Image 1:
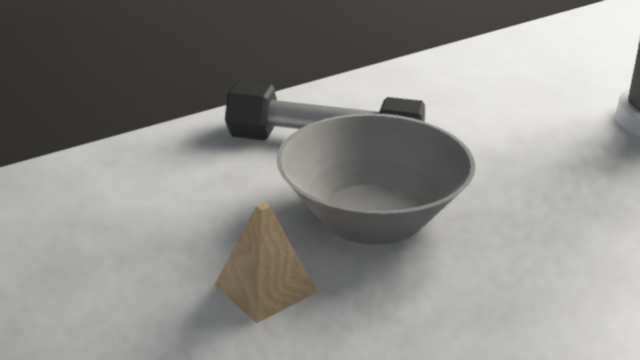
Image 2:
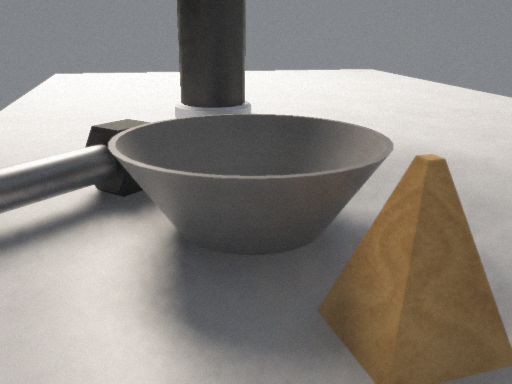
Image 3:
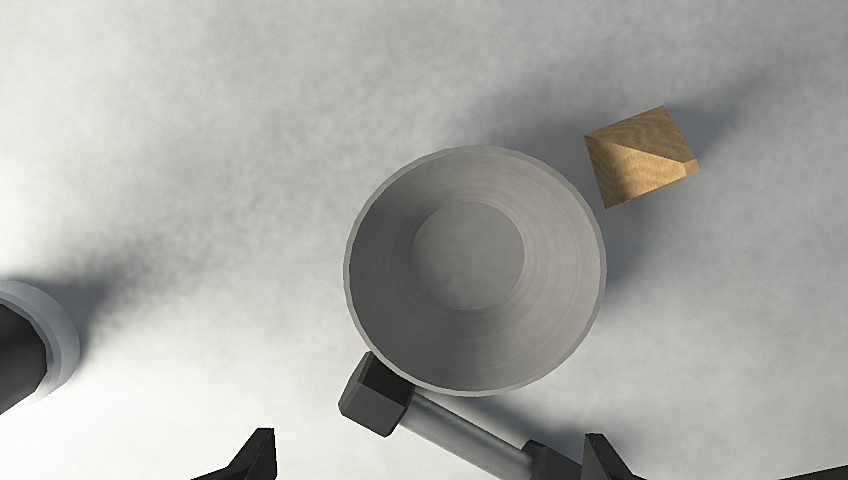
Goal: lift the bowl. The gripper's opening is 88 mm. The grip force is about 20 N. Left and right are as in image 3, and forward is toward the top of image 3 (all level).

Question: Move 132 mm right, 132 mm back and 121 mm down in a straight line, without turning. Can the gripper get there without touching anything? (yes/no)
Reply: yes
